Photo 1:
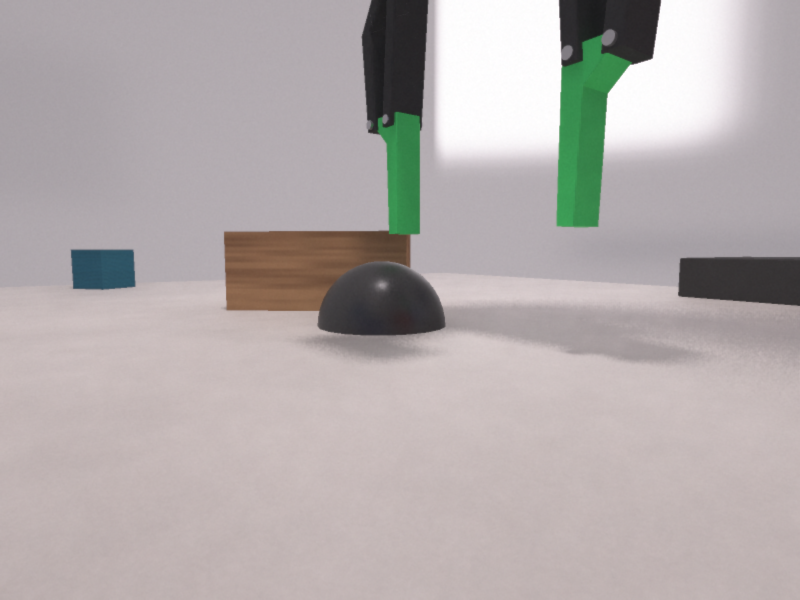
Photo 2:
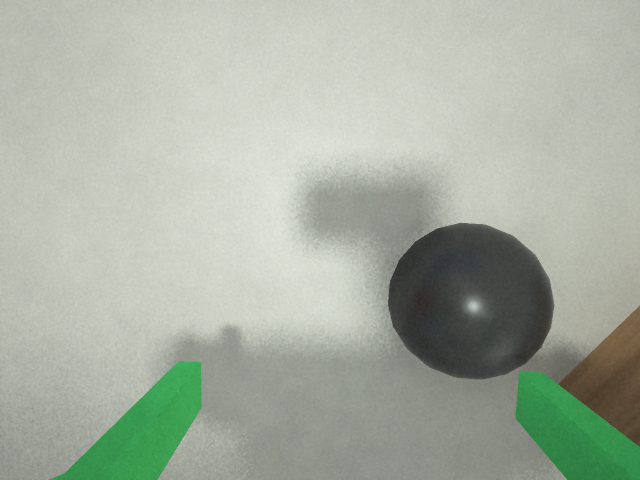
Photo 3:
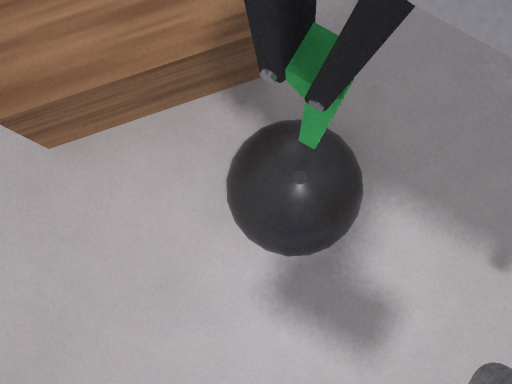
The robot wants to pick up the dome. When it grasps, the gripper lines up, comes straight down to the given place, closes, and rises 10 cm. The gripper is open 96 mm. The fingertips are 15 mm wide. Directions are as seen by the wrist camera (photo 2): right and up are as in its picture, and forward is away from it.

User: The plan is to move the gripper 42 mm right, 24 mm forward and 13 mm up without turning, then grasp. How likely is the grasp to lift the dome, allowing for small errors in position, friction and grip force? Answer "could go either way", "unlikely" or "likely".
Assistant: could go either way

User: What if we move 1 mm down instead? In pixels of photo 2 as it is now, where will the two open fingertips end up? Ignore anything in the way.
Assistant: [201, 387] and [517, 397]

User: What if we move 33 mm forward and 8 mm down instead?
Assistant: [228, 371] and [471, 379]
